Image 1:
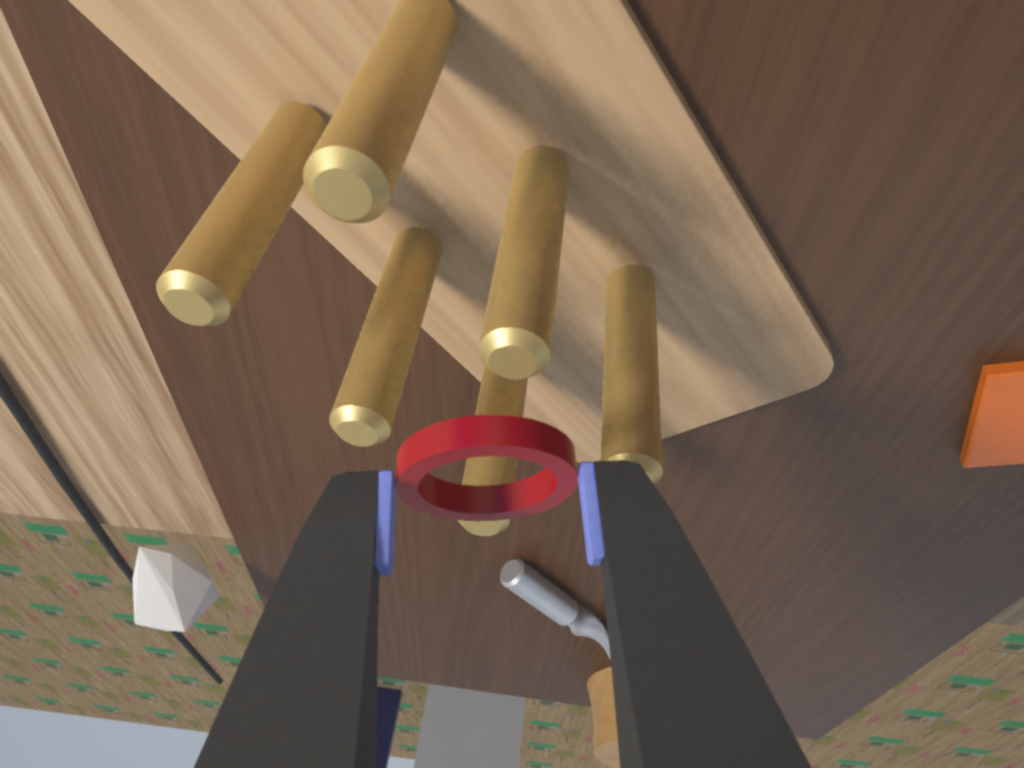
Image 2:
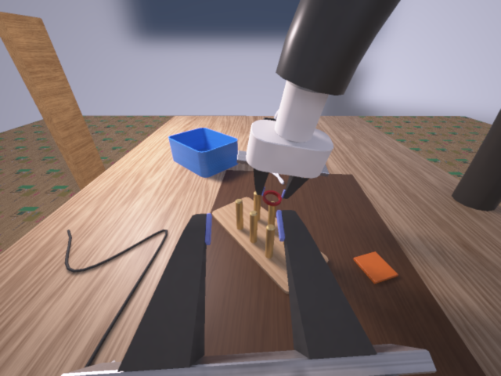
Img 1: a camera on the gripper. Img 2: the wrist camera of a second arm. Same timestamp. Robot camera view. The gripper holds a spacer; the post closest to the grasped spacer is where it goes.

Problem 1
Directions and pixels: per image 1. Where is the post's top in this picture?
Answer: x=512, y=362
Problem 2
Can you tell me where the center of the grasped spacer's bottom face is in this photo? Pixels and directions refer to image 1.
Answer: x=486, y=457
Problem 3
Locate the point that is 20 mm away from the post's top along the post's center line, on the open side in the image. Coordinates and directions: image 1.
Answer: x=497, y=461
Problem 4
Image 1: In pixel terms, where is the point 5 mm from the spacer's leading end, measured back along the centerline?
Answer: x=487, y=485
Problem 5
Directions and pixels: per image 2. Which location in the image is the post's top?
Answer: x=272, y=202
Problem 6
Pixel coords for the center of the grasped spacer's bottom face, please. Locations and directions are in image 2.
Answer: x=271, y=199
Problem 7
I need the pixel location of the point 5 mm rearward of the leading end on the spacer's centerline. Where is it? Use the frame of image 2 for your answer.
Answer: x=272, y=197
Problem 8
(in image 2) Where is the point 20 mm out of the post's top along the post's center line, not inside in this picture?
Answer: x=273, y=192
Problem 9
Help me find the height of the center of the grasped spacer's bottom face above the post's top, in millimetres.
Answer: 13.2 mm
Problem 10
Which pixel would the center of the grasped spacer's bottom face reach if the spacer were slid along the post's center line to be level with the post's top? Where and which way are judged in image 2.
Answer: x=271, y=206
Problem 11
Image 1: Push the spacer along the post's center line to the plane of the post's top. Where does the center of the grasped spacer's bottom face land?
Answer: x=496, y=396
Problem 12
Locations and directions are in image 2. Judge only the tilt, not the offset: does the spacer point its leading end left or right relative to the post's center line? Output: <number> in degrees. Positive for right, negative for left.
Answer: -10.5
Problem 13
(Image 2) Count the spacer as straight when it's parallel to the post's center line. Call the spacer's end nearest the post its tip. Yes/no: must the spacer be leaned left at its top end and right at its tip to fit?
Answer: yes
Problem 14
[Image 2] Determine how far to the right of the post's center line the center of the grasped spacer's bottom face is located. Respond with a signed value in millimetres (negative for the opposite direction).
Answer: -1.7
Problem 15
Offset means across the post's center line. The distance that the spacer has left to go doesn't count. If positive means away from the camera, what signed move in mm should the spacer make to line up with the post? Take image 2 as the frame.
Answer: +9.1 mm
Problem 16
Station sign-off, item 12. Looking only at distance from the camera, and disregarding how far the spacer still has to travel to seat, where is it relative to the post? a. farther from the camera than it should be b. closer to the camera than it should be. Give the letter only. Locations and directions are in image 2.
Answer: b
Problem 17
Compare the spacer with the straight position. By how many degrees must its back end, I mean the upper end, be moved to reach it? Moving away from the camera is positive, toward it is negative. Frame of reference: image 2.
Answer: +8.8°
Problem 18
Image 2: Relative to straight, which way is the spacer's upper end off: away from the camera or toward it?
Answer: Its upper end is off toward the camera.
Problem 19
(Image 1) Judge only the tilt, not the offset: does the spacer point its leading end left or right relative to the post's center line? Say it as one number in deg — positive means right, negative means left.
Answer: -10.4
